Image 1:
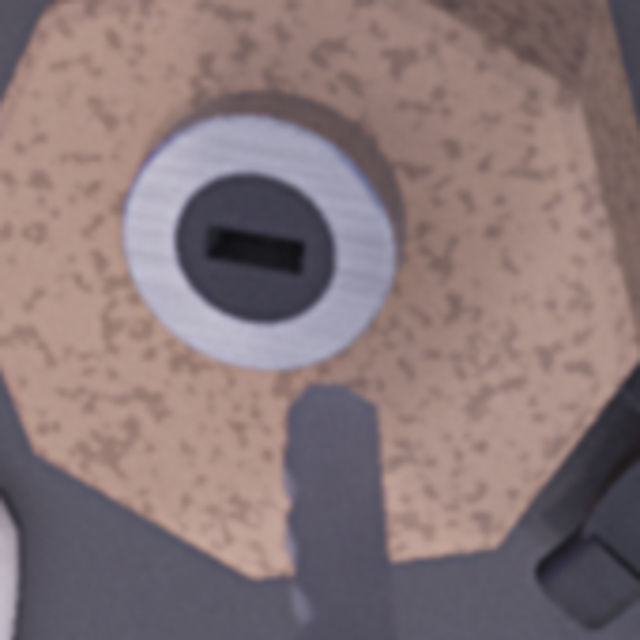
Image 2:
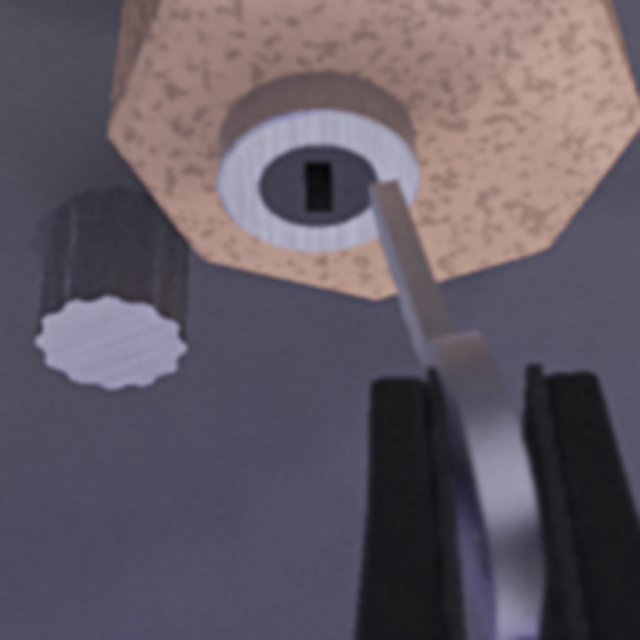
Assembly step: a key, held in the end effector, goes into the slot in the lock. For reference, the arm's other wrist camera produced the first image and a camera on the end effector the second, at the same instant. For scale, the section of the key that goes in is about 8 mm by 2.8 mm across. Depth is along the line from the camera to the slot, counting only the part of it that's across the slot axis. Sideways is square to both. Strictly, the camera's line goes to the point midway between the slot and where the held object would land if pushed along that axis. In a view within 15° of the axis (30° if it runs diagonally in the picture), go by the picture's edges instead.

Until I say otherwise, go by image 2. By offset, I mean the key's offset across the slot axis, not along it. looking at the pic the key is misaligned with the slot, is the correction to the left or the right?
to the left

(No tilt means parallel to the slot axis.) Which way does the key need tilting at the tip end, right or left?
Right

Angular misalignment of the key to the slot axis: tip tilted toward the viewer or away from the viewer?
Away

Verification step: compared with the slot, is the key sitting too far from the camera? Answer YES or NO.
NO

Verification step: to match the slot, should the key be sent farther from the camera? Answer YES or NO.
YES

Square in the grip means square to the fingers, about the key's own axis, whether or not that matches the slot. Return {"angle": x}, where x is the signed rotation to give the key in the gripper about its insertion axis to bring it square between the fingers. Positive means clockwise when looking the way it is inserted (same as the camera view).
{"angle": 6}

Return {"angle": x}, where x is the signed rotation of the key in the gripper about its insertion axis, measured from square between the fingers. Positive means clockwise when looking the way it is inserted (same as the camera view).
{"angle": -6}

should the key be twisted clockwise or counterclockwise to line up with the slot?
clockwise

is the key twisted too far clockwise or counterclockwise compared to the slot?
counterclockwise
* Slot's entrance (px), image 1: (254,249)
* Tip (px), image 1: (325,397)
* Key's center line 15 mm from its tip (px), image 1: (331,524)
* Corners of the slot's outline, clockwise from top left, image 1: (206,223), (305,241), (302,275), (204,257)
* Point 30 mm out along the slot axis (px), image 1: (152,428)
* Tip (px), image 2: (383,197)
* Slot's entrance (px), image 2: (318,187)
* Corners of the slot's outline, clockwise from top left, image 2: (304,161), (332,160), (332,211), (305,212)
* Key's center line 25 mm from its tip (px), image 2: (434,344)
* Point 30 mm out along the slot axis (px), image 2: (327,403)
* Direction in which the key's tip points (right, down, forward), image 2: [-0.16, -0.57, 0.81]
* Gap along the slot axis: 10 mm
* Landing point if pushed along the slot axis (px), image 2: (378,130)
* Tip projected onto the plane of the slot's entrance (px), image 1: (349,339)

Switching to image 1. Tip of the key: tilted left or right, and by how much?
Left by 16°

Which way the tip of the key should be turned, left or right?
It should be turned to the right.

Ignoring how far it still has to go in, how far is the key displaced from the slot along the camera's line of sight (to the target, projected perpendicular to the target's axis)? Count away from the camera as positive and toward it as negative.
+4 mm

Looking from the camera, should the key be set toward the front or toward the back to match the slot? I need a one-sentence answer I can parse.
It should be set toward the front.
